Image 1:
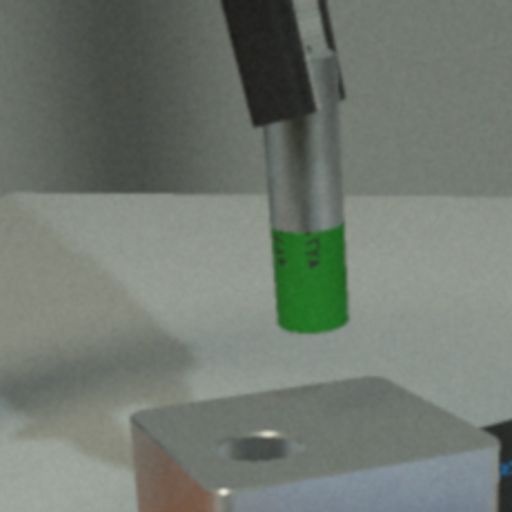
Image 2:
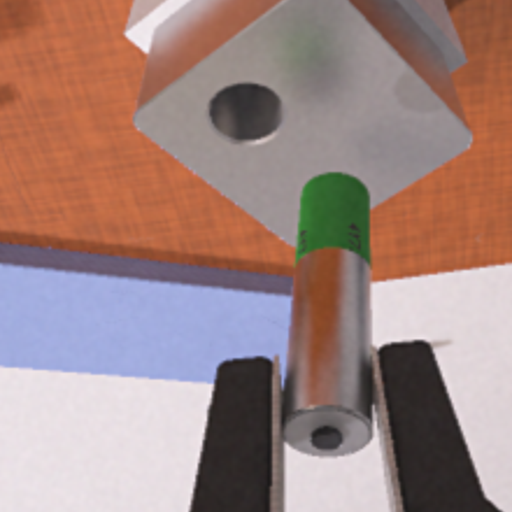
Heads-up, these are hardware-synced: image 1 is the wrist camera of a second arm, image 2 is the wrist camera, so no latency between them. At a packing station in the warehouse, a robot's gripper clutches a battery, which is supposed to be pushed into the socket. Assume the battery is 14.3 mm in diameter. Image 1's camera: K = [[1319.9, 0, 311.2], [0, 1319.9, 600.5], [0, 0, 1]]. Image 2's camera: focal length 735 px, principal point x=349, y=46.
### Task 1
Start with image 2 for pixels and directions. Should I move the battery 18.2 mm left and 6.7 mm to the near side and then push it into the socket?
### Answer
No. Swing the battery's tail end 6.1 degrees right, pivoting on its leading end. Then make that move, and guide it straight in.

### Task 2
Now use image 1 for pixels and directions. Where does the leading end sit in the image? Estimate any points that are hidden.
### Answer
x=313, y=322

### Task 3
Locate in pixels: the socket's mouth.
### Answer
x=258, y=446

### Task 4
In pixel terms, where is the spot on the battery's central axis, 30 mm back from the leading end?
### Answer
x=304, y=168

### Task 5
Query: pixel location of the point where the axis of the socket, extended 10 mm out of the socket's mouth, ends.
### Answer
x=256, y=396

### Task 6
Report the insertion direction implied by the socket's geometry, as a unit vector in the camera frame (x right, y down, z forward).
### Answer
[0.03, 0.90, 0.43]

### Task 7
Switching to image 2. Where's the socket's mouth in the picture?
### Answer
x=247, y=114

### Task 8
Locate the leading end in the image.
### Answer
x=335, y=196

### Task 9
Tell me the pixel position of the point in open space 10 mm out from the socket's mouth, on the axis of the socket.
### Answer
x=246, y=144

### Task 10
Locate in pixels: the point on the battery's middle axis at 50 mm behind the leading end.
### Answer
x=326, y=434

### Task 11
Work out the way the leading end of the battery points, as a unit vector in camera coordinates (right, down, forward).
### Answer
[0.01, -0.55, 0.84]

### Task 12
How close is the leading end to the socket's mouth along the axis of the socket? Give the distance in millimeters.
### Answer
20.1 mm

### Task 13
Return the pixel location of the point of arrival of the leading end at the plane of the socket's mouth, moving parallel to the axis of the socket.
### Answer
x=328, y=133

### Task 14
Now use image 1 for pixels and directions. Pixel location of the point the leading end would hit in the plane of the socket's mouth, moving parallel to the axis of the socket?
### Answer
x=316, y=420
